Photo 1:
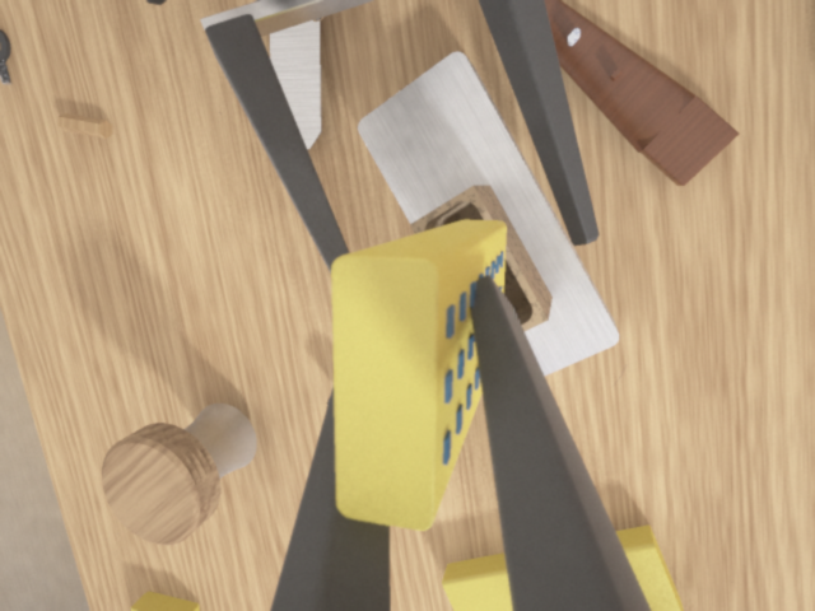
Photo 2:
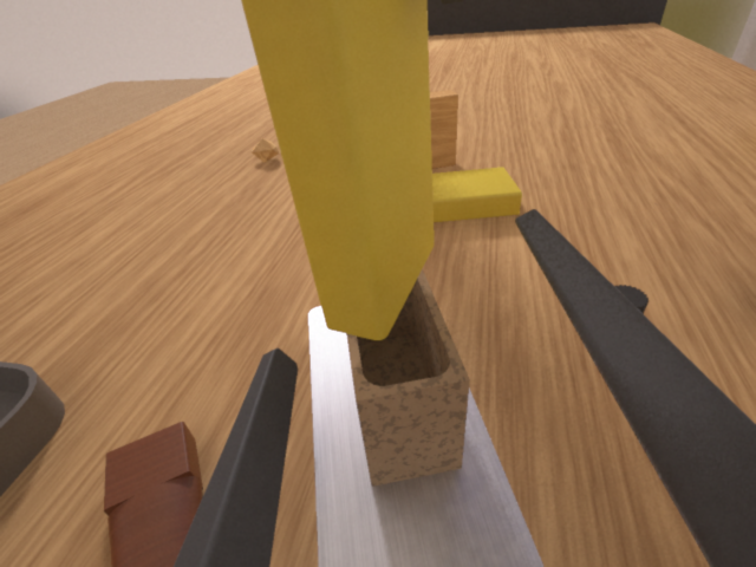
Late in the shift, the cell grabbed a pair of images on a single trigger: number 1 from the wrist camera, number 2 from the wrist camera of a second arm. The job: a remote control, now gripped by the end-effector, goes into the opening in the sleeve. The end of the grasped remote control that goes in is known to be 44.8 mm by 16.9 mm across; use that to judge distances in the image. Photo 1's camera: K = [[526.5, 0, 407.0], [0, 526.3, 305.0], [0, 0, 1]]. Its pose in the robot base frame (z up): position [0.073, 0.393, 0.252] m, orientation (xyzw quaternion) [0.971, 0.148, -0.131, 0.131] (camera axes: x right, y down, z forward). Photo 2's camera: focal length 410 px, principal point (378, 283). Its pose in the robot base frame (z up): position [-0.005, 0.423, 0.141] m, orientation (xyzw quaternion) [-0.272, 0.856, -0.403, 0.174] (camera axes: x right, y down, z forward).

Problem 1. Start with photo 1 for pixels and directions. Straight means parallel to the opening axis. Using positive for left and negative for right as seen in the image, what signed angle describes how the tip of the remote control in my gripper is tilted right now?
2°
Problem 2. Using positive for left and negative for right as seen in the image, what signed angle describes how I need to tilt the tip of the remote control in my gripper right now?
-2°
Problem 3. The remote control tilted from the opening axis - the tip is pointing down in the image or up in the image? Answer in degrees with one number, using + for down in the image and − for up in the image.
1
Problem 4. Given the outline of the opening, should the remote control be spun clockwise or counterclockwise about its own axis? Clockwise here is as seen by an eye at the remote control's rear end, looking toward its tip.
Counterclockwise
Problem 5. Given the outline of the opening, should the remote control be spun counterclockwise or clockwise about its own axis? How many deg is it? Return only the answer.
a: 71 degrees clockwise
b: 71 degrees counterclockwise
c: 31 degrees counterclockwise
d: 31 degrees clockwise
c
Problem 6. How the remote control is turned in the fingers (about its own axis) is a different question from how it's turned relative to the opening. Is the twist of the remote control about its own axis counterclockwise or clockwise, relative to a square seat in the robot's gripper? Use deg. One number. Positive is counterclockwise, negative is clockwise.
-31
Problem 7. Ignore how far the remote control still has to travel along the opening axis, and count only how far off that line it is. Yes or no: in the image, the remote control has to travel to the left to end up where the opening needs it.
Yes
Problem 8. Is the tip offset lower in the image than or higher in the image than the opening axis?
Lower
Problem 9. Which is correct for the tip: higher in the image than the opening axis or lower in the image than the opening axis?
Lower
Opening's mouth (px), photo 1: (477, 271)
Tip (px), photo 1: (479, 284)
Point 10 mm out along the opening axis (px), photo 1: (472, 275)
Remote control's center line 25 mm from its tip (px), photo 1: (468, 297)
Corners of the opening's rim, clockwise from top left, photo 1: (419, 227), (470, 196), (538, 317), (484, 343)
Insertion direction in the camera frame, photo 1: [0.29, -0.22, 0.93]
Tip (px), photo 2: (385, 281)
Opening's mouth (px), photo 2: (391, 313)
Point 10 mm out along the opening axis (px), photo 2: (389, 286)
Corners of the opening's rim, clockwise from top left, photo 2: (345, 270), (410, 260), (455, 373), (365, 389)
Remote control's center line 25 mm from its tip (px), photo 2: (375, 202)
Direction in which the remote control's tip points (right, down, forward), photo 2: [0.11, 0.78, 0.62]
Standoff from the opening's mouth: 9 mm
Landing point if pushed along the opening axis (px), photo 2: (387, 305)
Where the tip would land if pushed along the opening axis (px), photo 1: (483, 279)
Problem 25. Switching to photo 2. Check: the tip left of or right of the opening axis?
Left
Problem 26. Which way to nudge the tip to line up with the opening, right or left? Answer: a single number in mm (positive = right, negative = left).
1
